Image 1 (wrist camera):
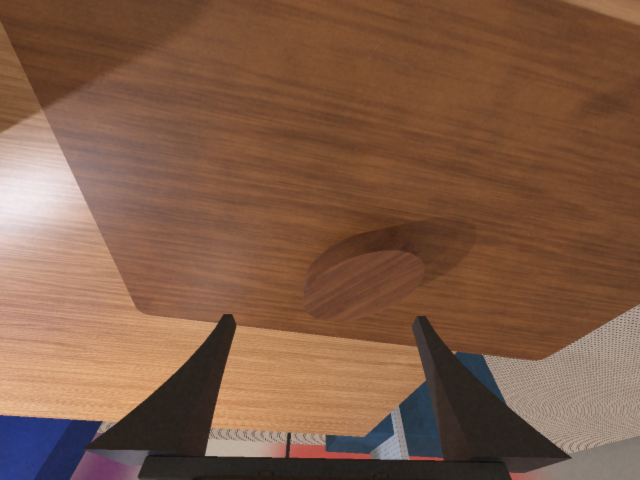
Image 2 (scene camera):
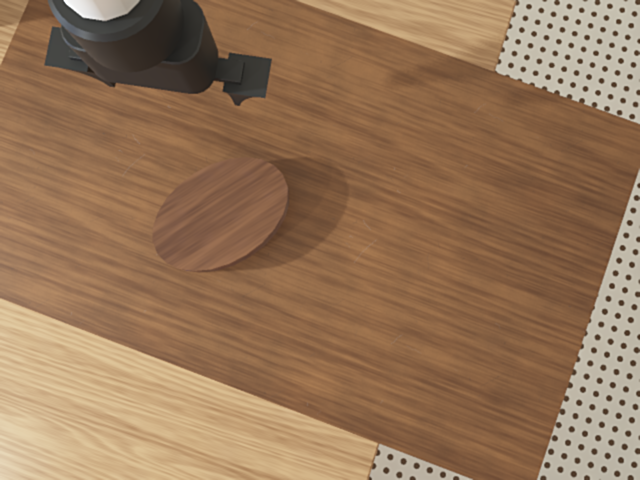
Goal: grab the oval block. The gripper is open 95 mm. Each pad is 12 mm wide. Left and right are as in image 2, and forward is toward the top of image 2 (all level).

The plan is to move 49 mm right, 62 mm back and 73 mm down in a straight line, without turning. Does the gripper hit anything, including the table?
No
